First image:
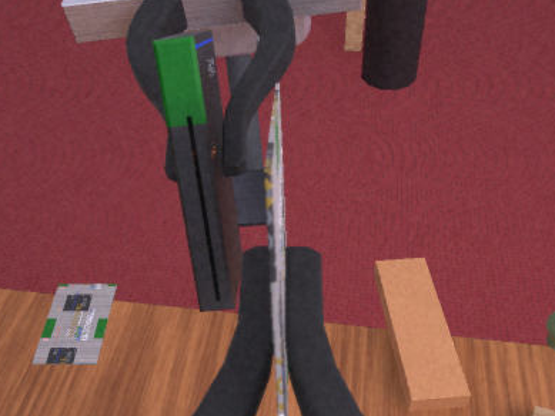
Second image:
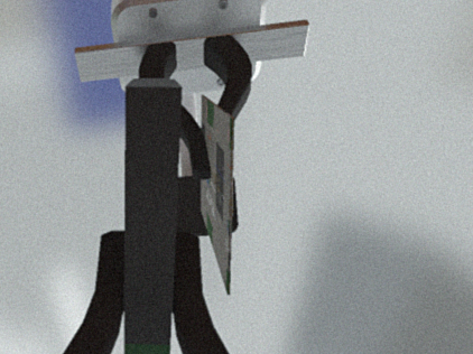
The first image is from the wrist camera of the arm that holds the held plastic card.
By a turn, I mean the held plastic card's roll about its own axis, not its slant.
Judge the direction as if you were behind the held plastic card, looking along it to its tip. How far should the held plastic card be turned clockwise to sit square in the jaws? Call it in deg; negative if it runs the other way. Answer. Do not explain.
+3
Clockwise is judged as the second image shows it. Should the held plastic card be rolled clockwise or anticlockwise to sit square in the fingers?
anticlockwise
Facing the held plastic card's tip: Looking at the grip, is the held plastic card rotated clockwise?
yes
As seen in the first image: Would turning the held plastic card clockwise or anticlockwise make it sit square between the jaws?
clockwise
